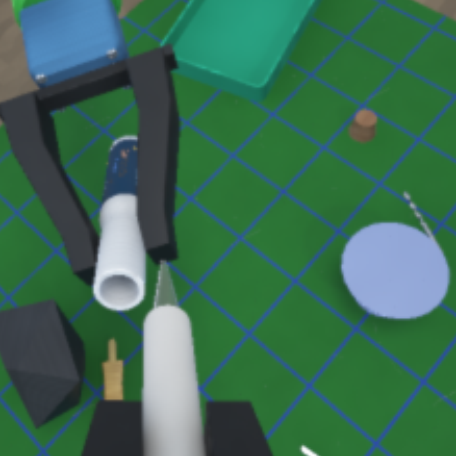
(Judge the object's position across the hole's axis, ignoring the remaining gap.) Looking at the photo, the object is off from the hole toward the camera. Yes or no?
Yes
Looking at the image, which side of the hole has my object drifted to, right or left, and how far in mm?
Right, 15.5 mm
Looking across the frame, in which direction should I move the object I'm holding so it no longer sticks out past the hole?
To the left.
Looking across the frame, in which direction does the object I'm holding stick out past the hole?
To the right.
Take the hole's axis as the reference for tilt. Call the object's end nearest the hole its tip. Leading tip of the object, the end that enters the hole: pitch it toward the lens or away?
Toward the lens
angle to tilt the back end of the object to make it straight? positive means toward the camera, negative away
-8°
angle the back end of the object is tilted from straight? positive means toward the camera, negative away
+8°
